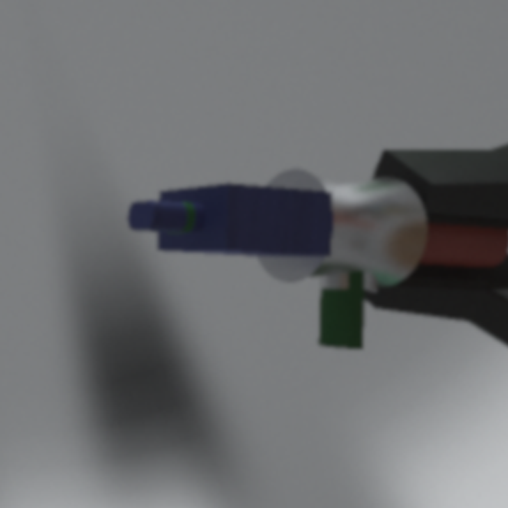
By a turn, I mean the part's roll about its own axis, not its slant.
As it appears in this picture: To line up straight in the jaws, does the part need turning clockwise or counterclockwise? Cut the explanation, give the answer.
clockwise
